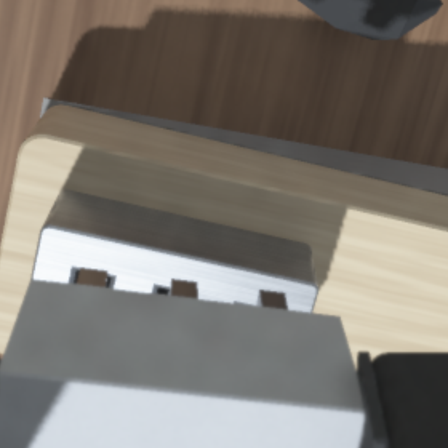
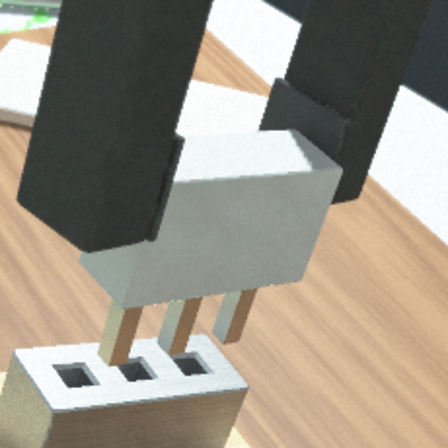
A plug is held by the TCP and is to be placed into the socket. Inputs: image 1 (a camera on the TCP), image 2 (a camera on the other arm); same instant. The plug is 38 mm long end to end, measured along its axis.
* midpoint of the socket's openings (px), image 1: (171, 308)
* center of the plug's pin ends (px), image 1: (182, 292)
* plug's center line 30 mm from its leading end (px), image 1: (180, 407)
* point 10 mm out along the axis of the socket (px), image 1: (166, 338)
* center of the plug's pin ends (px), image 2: (170, 347)
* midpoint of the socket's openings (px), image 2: (135, 369)
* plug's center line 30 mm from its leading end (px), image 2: (218, 197)
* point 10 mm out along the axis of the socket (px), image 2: (151, 324)
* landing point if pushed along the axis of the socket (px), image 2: (153, 395)
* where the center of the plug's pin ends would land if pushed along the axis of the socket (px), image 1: (186, 262)

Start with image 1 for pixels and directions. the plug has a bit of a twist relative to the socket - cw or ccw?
ccw

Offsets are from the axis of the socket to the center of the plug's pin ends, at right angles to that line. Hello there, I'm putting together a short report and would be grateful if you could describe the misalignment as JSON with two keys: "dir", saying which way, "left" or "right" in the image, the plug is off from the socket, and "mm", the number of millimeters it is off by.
{"dir": "right", "mm": 1.3}

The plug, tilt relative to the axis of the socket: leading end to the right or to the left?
left

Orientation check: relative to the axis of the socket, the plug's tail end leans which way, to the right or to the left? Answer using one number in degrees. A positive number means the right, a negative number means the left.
2.2

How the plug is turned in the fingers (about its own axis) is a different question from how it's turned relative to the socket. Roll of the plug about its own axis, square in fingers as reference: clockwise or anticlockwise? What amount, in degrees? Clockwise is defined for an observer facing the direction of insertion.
clockwise, 9.4°

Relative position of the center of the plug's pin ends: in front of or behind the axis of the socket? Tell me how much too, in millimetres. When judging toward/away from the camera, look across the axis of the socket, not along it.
in front, 7.5 mm

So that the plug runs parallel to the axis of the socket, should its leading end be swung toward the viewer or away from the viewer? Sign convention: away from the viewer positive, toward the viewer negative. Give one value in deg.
0.4

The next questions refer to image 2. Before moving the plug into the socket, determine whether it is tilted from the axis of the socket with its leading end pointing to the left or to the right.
right

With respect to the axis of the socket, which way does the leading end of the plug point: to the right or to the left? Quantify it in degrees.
right, 1.8°
